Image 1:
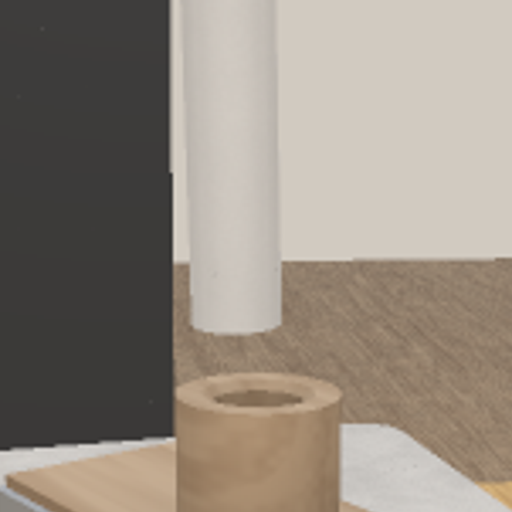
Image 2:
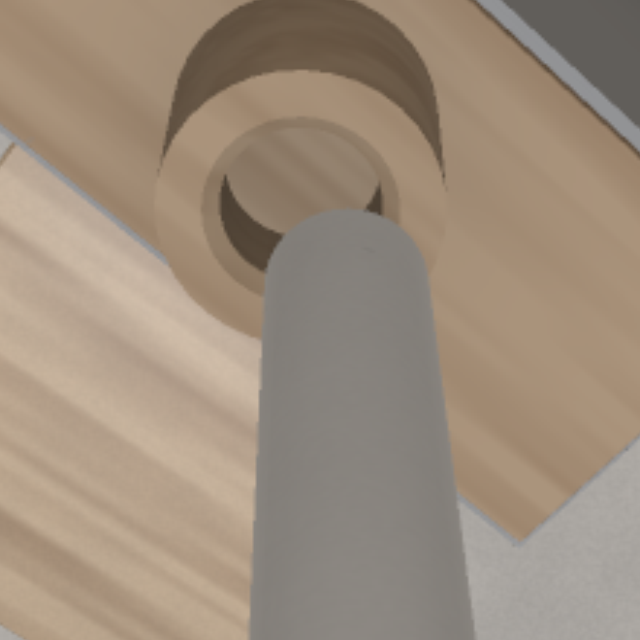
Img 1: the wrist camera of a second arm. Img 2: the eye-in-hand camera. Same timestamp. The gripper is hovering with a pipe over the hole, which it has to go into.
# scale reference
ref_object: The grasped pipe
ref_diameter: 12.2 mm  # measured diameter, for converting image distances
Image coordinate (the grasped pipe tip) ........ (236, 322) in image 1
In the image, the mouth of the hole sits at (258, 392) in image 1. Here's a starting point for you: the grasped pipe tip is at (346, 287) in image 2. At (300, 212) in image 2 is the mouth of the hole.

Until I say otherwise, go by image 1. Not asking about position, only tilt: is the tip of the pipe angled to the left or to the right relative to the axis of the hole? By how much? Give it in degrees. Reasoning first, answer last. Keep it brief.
Tip at (236, 322)
30 mm back along its center line: (231, 98)
If it were straight, that would be at (237, 98)
The difference has a component of 6.1 px to the left
At about 7.7 px/mm, that's 6.1 / 7.7 = 0.8 mm
Its tail end leans asin(0.8 / 30) = 2° that way, so its tip points to the right
So: right, 2 degrees
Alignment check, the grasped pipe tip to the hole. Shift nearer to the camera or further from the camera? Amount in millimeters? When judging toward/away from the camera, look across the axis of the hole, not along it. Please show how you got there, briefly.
Image 1: tip at (236, 322), hole at (258, 392)
Image 2: tip at (346, 287), hole at (300, 212)
Let g be the gap along the axis, d the offset away from image 1's camera, and s the offset to the right in image 1
s ≈ -3.0 mm
In image 1 it looks 9.4 mm out along the axis: 0.97 g + 0.25 d = 9.4
In image 2 it looks 5.2 mm out along the axis: 0.38 g + 0.89 d + 0.25 s = 5.2
Solving: g = 9.0 mm, d = 2.9 mm
So: nearer, 2.9 mm
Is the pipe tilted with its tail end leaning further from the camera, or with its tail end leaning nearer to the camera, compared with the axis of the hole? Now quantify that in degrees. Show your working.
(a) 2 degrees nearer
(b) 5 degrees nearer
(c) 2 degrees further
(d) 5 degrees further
If it were straight, the pipe would be seen about 78° from end-on
It's seen about 76° from end-on
Its tail end leans 78 - 76 = 2° nearer to the camera, so its tip points further from the camera
So: a
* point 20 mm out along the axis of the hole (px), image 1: (259, 246)
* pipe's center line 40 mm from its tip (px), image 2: (357, 545)
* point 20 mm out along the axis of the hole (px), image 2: (295, 325)
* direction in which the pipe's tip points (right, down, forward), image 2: [-0.02, -0.51, 0.86]
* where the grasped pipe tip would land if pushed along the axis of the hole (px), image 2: (346, 238)
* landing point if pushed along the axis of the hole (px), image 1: (236, 387)
